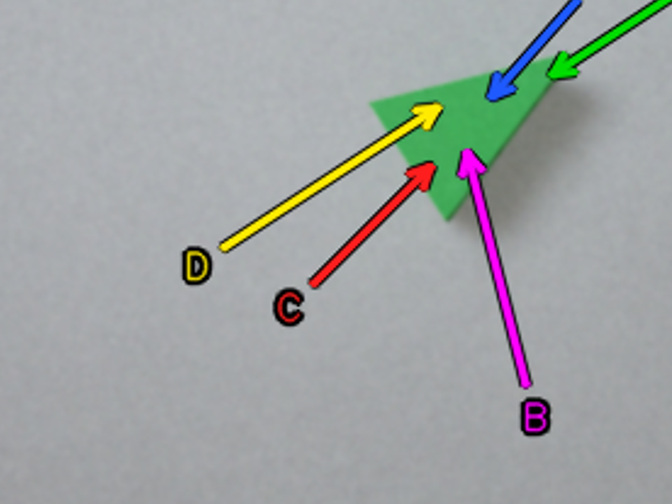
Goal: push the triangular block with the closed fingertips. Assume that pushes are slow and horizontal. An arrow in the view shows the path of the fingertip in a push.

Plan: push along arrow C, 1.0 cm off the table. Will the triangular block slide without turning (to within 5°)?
Yes
